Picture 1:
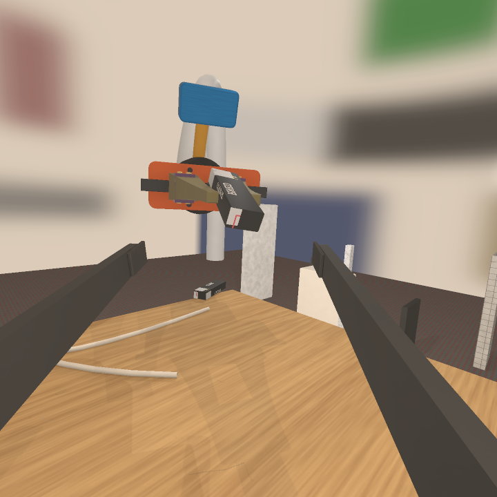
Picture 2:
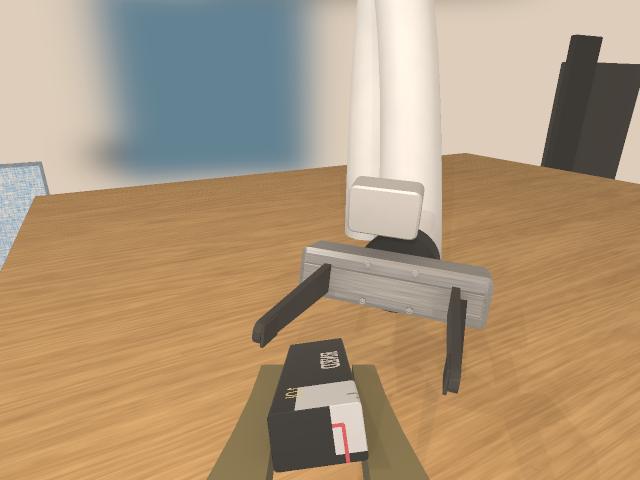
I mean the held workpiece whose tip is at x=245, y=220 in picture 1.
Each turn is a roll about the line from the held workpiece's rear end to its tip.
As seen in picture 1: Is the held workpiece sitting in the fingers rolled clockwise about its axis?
yes

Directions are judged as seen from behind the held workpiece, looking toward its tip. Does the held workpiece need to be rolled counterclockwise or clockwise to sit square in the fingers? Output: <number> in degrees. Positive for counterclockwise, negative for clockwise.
-8

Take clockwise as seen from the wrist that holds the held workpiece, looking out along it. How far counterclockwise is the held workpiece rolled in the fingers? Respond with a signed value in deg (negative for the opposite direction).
8

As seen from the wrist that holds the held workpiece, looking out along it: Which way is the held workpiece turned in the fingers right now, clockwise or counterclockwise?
counterclockwise
